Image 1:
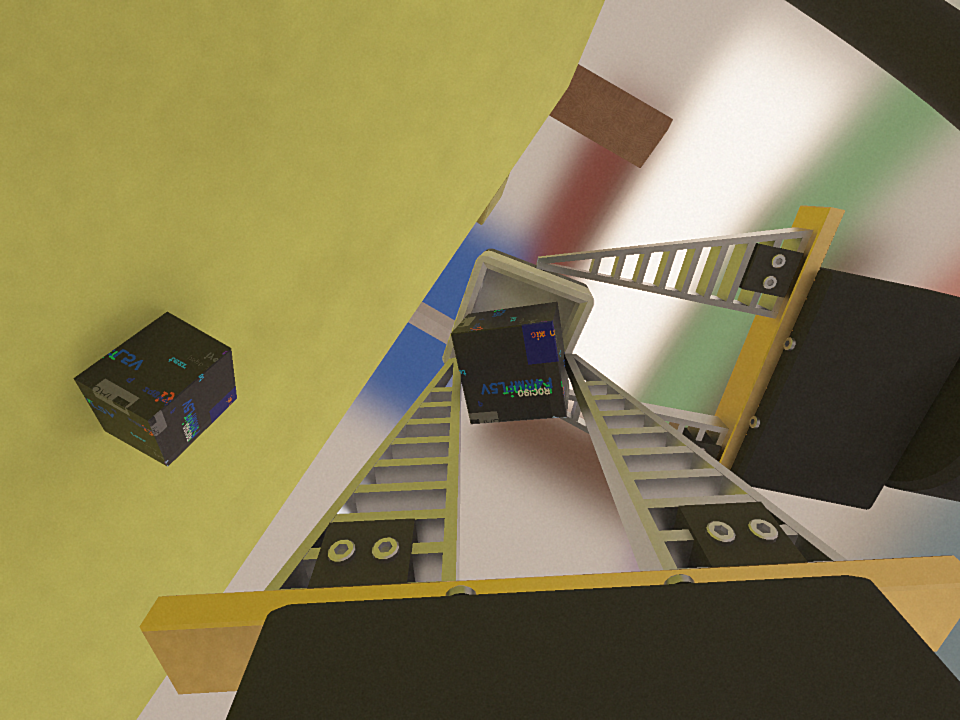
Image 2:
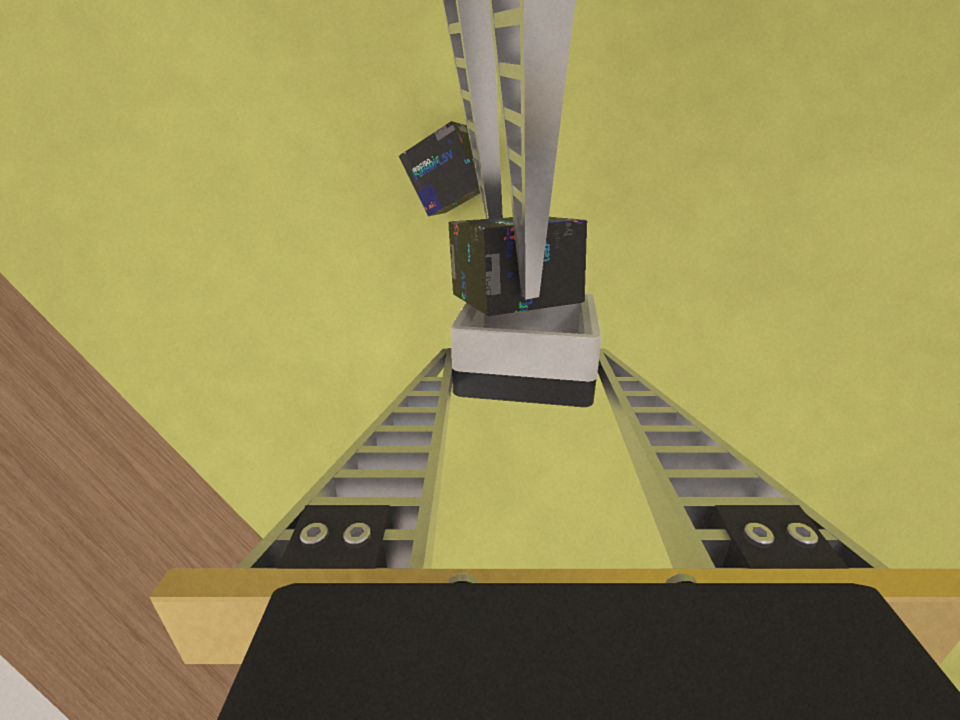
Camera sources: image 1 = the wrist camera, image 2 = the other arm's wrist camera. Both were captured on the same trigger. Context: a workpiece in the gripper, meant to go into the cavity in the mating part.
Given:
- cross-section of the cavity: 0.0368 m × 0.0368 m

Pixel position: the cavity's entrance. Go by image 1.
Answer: (515, 332)
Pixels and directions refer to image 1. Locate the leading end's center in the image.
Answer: (519, 350)
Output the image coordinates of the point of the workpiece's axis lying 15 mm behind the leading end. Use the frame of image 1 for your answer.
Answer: (513, 364)
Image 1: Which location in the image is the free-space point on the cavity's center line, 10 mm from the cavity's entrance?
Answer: (513, 339)
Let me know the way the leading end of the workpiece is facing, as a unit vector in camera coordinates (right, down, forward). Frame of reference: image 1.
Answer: [0.20, -0.35, 0.92]
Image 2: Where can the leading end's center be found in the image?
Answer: (515, 298)
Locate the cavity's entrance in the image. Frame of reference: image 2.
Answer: (529, 309)
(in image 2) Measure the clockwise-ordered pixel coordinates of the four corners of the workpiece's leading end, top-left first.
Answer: (453, 295), (536, 284), (584, 302), (487, 316)
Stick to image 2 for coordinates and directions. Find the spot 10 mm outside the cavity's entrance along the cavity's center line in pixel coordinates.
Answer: (530, 280)
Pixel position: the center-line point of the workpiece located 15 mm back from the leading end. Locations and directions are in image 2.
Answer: (514, 253)
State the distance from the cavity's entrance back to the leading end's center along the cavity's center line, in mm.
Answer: 5
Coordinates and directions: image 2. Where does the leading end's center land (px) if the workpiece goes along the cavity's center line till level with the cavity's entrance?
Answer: (514, 311)
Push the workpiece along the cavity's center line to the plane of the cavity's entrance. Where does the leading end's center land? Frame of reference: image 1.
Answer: (520, 346)
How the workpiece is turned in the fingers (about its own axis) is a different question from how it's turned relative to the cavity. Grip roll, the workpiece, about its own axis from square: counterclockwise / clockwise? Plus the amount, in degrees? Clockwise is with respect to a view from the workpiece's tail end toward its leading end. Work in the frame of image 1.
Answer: 9 degrees counterclockwise
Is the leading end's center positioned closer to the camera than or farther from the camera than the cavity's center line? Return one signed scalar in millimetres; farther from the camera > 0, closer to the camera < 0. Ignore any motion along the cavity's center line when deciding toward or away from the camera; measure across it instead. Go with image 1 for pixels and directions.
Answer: 5
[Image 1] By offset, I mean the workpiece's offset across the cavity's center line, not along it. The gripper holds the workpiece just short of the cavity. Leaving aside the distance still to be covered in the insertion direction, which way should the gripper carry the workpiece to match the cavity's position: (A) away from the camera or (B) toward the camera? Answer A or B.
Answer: B
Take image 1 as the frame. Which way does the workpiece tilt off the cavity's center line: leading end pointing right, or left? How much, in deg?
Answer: 5 degrees right
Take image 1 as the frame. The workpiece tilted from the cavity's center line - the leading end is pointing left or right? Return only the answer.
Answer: Right
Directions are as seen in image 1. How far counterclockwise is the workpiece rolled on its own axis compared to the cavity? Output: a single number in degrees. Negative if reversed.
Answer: 30
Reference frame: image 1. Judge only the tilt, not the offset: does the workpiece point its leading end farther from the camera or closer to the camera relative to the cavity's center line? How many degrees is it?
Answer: 3 degrees closer
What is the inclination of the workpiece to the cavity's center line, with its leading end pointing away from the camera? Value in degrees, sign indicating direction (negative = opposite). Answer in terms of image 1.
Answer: -3
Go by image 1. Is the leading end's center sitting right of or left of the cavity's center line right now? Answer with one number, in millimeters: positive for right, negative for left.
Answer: 3
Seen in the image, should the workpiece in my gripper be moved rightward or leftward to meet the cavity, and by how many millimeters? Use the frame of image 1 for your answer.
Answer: Leftward, 3 mm
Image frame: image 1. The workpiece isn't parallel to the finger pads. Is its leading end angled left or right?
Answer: Right
